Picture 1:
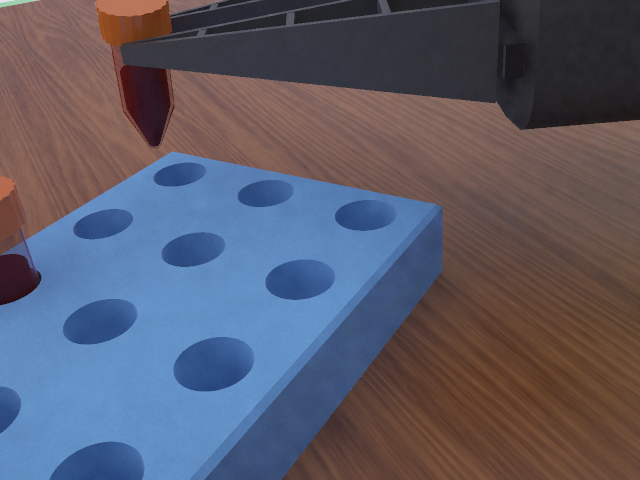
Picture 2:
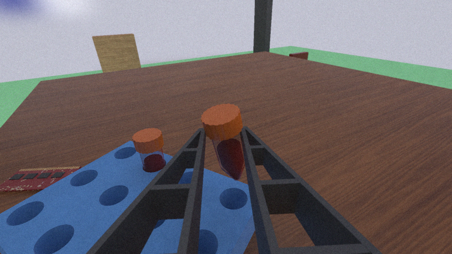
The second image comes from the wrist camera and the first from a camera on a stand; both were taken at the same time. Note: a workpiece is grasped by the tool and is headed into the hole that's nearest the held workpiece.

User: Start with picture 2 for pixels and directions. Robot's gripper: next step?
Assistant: Tilt the workpiece's back end 9.8° right and 6.4° away from the camera, pivoting on its lower end. Shift the workpiece 2.7 mm left and 8.1 mm toward the camera. Then push it straight in.

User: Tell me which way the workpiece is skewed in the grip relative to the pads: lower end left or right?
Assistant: right
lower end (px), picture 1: (155, 145)
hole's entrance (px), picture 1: (179, 174)
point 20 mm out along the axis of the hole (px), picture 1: (169, 125)
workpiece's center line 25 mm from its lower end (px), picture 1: (145, 86)
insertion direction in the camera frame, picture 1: [0.09, 0.85, 0.52]
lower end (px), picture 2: (236, 178)
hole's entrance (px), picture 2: (233, 198)
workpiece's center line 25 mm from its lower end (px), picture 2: (230, 153)
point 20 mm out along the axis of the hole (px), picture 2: (233, 177)
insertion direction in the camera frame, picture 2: [0.03, 0.88, 0.48]
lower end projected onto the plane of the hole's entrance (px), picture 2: (237, 189)
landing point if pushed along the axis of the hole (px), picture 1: (161, 172)

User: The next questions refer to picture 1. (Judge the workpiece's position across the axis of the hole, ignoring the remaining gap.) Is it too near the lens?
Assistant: No

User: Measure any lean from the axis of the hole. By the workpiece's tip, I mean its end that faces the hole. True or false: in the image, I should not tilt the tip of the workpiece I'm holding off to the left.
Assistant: True

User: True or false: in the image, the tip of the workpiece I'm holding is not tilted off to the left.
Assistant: False
